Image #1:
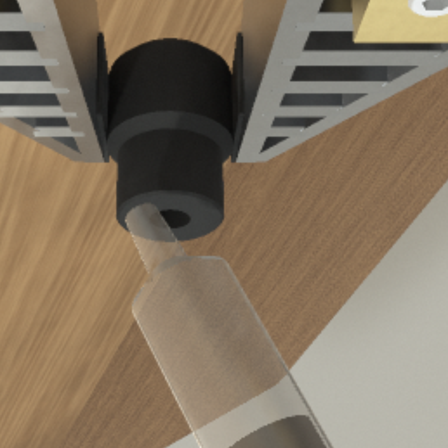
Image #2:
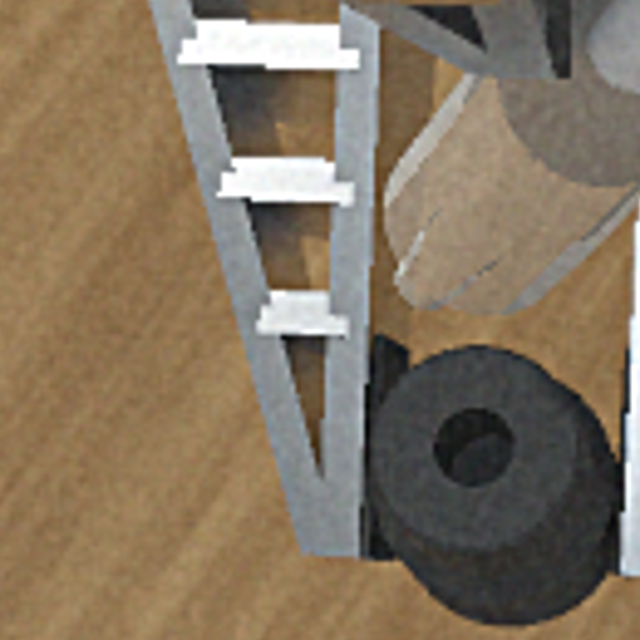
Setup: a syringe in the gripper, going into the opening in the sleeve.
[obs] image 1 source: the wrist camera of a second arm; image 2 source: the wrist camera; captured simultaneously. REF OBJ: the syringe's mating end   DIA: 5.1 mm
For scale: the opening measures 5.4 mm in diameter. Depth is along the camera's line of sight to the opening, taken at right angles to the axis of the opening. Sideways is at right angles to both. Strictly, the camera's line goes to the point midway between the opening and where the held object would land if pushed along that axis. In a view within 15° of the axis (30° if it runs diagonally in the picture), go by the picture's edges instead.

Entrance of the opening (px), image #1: (170, 219)
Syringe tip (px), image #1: (140, 214)
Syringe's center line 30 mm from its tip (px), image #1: (254, 426)
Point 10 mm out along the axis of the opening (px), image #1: (170, 288)
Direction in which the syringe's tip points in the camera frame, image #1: [-0.42, -0.80, 0.44]
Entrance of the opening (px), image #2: (474, 447)
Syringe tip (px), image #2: (426, 281)
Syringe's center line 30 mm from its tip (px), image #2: (580, 107)
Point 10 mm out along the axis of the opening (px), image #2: (453, 411)
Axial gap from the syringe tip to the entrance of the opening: 0.46 cm
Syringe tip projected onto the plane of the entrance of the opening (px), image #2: (435, 300)
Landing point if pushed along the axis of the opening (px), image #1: (141, 181)
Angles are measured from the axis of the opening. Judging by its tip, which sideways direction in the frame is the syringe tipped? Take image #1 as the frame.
Left
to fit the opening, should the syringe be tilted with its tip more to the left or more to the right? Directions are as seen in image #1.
right
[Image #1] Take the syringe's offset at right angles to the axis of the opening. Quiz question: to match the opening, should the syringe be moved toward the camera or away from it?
Away from it
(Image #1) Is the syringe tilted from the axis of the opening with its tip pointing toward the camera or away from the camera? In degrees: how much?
Away, 7°
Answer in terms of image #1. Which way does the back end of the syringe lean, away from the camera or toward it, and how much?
Toward the camera, 7 degrees.
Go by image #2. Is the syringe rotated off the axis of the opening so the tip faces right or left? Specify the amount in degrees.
Left, 24°
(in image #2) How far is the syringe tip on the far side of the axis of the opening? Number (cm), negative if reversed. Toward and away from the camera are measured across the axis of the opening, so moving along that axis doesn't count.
+1.03
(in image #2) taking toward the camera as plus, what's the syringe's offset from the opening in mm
-10.3 mm
